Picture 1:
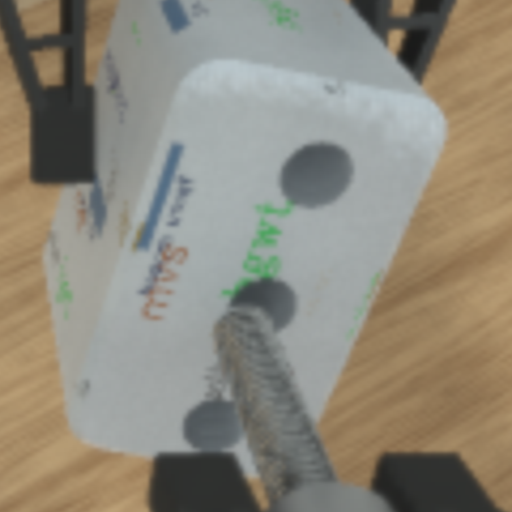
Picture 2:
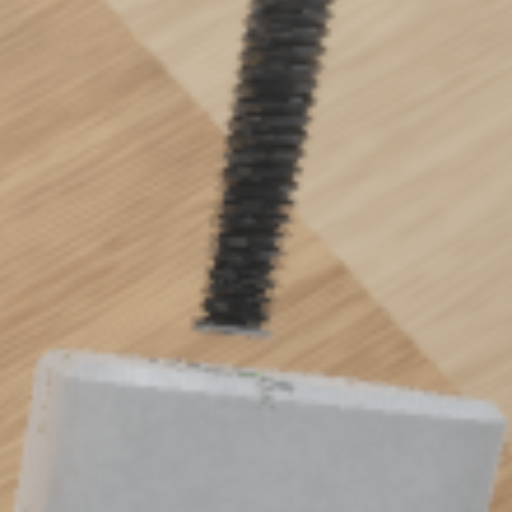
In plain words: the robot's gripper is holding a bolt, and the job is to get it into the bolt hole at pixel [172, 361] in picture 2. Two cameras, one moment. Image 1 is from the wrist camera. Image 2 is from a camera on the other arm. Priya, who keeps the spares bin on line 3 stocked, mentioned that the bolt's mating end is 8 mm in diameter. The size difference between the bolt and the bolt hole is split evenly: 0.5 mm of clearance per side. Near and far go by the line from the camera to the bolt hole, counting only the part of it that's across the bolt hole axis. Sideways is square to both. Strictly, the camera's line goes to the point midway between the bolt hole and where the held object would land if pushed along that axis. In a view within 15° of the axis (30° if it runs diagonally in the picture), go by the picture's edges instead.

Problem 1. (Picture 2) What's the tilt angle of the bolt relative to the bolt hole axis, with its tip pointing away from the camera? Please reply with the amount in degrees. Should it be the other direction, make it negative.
0.0

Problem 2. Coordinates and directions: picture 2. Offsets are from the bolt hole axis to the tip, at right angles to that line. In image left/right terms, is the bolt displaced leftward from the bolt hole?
No

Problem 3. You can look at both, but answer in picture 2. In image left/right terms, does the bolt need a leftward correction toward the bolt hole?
Yes

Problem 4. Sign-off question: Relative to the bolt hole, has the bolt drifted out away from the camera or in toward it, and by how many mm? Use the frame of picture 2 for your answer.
In toward the camera, 16 mm

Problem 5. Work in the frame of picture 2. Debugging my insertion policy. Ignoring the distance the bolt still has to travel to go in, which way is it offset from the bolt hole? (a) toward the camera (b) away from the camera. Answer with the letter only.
a
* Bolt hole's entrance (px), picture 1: [214, 426]
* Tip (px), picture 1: [241, 330]
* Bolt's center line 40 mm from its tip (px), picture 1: [309, 508]
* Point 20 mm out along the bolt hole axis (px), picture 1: [240, 510]
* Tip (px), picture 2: [230, 334]
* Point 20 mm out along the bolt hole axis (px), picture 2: [205, 171]
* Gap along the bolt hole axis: 3 mm
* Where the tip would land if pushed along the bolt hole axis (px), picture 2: [224, 369]
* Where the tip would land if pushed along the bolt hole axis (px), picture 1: [236, 318]

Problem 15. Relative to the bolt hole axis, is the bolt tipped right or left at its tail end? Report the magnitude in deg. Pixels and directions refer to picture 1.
0.0°
